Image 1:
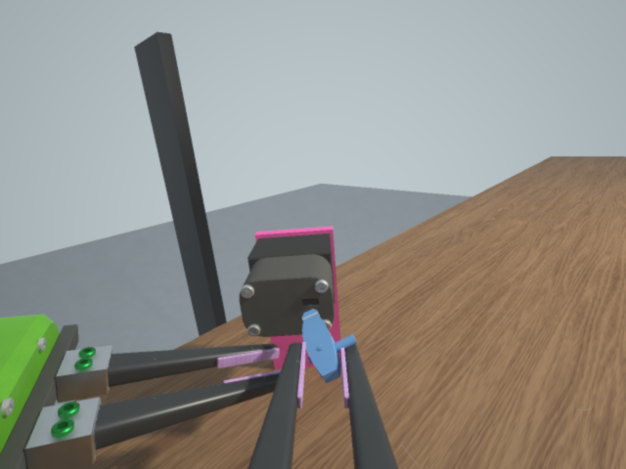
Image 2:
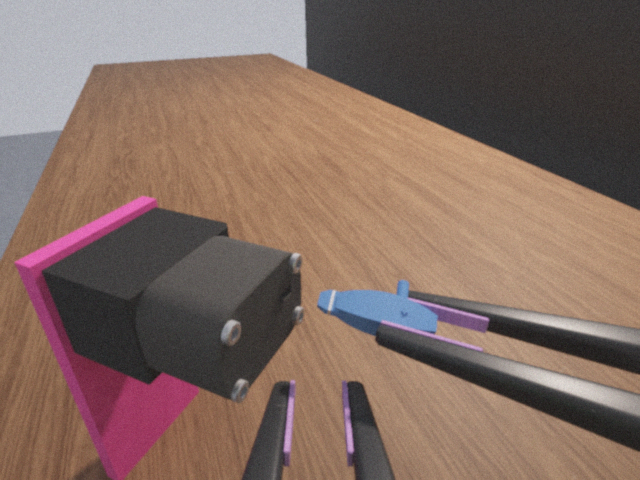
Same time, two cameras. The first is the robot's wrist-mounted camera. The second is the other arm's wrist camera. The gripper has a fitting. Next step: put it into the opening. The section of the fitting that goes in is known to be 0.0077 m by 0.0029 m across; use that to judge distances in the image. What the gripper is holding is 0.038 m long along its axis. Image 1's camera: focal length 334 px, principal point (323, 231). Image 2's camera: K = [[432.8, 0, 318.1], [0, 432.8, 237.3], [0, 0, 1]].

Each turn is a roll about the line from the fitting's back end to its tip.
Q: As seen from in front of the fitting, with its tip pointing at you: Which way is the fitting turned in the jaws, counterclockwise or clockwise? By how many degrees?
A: clockwise, 20.5°
